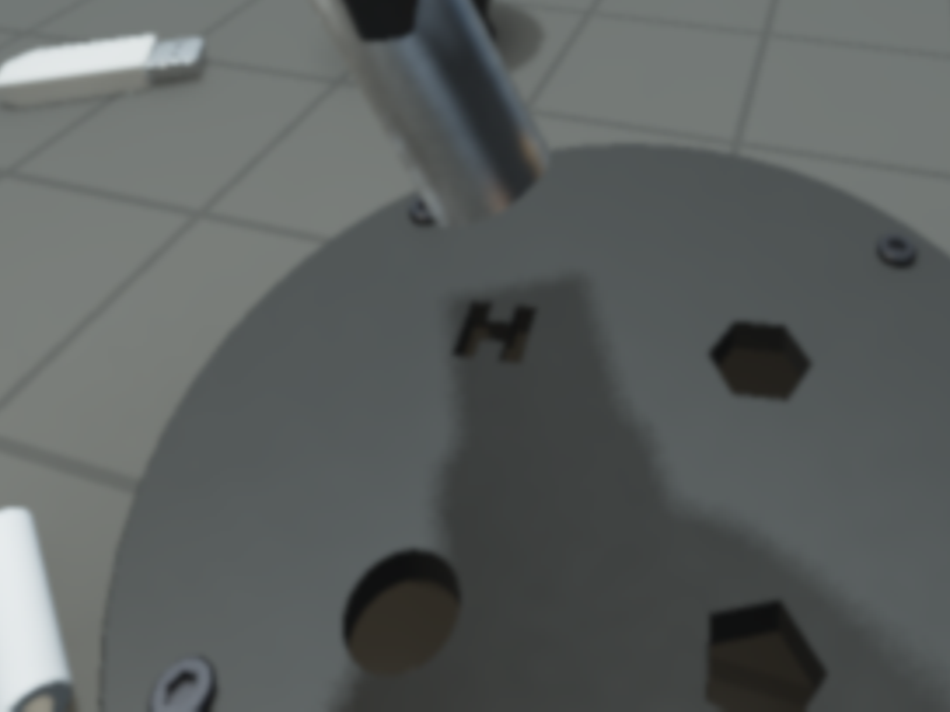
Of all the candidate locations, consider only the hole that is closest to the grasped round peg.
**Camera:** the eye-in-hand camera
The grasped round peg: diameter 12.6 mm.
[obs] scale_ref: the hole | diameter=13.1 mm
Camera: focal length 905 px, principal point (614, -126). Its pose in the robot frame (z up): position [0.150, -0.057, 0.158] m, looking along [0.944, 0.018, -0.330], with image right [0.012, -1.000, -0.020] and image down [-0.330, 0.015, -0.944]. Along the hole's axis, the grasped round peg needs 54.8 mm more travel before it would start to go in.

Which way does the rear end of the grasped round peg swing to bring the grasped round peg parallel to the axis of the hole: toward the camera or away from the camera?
Toward

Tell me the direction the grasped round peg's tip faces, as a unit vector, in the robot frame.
[-0.09, -0.40, -0.91]

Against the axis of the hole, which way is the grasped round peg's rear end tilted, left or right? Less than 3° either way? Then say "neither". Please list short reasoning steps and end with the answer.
Tip at (491, 181)
10 mm back along its center line: (444, 95)
If it were straight, that would be at (484, 91)
The difference has a component of 39.3 px left
At about 10.86 px/mm, that's 39.3 / 10.86 = 3.6 mm
Its rear end leans asin(3.6 / 10) = 21° that way, so its tip points right
Answer: Left

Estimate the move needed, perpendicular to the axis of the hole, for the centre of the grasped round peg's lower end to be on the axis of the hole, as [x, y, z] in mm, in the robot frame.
[-3.9, 13.1, 0.0]

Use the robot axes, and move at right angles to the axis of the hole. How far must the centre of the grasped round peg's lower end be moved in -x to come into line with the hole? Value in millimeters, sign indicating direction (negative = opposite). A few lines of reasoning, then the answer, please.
Move right ≈ -13.7 mm, along [0.28, -0.96, 0.00]
Move away from the camera ≈ -0.1 mm, along [0.96, 0.28, 0.00]
x: -13.7 × 0.28 + -0.1 × 0.96 = -3.9 mm
Answer: +3.9

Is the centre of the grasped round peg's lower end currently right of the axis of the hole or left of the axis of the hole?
Right

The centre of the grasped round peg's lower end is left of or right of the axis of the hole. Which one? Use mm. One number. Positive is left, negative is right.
-13.7

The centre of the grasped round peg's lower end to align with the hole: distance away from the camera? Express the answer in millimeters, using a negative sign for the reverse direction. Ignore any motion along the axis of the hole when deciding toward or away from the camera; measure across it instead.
-0.1

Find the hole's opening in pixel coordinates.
(402, 608)

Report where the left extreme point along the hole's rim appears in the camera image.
(342, 626)

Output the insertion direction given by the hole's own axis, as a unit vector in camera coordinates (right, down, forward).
[0.02, 0.94, 0.33]

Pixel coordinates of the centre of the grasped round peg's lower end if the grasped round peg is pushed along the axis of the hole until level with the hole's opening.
(522, 571)

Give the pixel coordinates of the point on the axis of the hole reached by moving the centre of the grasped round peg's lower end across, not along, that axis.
(344, 209)
